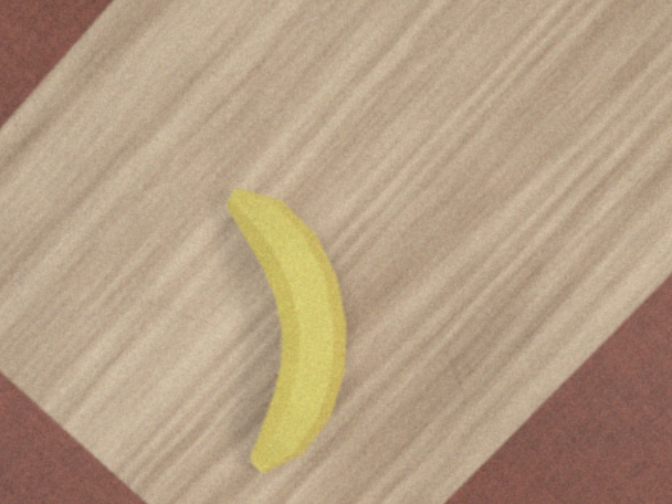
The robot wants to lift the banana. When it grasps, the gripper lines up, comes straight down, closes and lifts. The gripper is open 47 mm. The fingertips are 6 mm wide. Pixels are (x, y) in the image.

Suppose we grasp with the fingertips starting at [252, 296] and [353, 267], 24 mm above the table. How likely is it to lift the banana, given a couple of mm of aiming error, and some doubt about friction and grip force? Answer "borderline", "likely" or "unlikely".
borderline
